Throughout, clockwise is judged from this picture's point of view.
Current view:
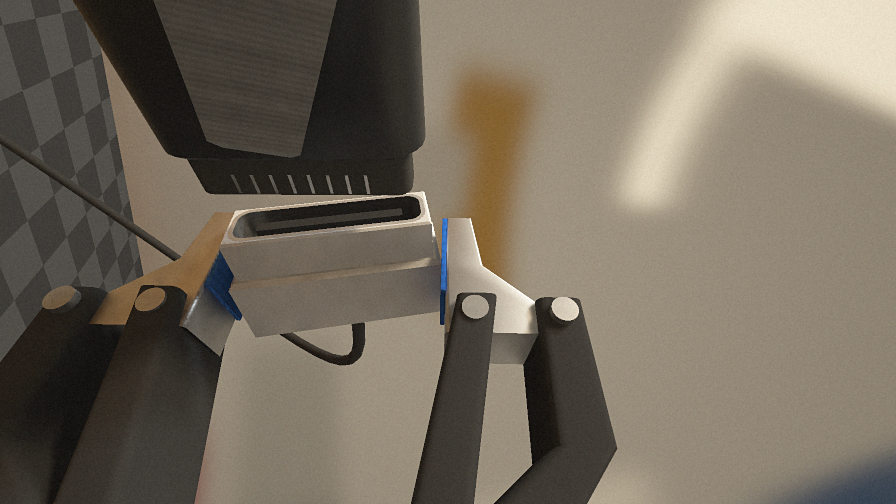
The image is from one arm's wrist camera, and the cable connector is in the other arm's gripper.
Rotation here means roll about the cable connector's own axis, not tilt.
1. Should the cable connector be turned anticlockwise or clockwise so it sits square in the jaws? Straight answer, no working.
Anticlockwise
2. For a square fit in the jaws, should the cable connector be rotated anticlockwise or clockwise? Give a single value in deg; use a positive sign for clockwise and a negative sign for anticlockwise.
-12
